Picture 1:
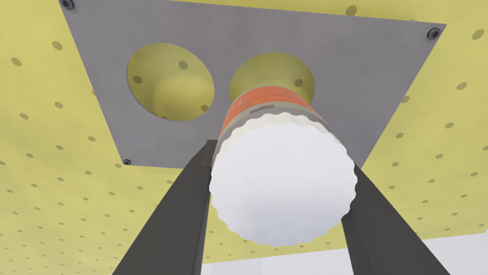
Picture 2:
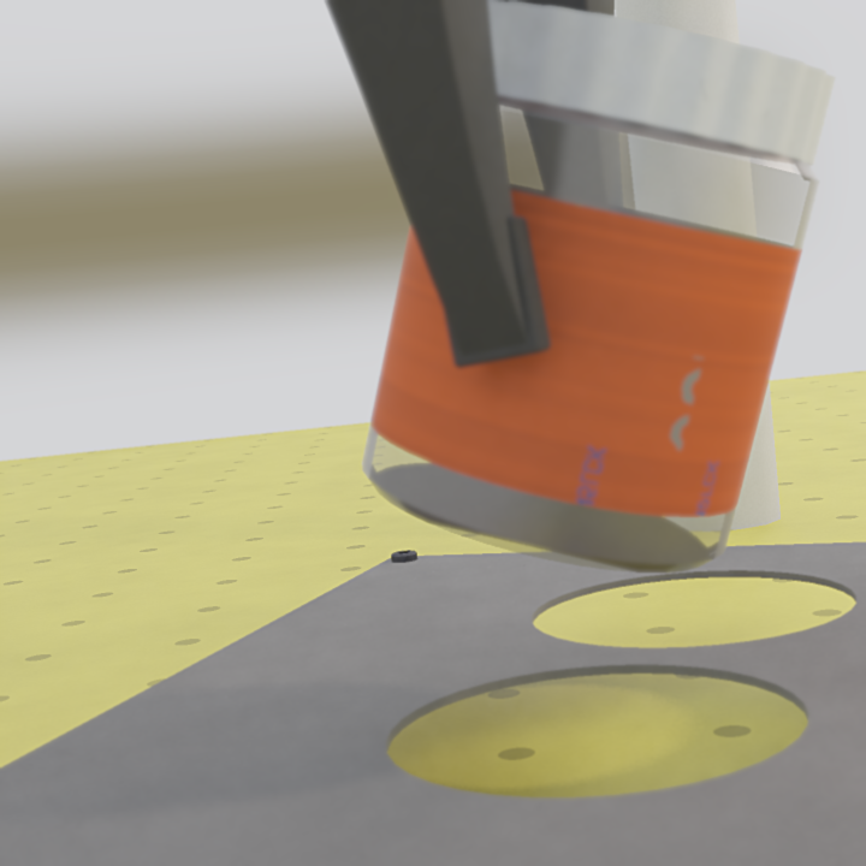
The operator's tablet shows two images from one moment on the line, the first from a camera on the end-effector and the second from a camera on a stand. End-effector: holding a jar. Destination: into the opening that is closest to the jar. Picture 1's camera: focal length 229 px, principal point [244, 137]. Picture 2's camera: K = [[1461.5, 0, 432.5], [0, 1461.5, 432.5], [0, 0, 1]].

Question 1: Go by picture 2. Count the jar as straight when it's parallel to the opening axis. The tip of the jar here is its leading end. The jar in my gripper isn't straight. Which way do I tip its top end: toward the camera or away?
Away from the camera.
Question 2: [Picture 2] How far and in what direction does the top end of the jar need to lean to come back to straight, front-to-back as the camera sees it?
4° away from the camera
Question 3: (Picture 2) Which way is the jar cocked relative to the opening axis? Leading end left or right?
left
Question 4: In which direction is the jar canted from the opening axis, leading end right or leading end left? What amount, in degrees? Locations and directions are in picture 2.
18 degrees left
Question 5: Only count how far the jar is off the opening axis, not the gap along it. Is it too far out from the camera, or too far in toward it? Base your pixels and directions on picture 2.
Too far out from the camera, 5.5 mm.
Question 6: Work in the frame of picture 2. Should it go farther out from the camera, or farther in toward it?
Farther in toward the camera, 5.5 mm.
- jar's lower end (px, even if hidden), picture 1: [267, 127]
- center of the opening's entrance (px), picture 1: [271, 94]
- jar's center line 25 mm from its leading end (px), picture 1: [271, 142]
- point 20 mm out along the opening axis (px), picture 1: [273, 109]
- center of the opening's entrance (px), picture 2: [593, 722]
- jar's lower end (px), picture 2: [540, 513]
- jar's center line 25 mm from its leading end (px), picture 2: [576, 353]
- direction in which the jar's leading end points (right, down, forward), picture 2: [-0.20, 0.96, 0.19]
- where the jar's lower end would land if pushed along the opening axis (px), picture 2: [559, 714]
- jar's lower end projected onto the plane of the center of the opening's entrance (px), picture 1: [265, 101]
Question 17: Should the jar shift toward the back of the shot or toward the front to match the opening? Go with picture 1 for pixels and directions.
Toward the front
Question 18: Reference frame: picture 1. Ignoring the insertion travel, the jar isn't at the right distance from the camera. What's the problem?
It's too far from the camera.
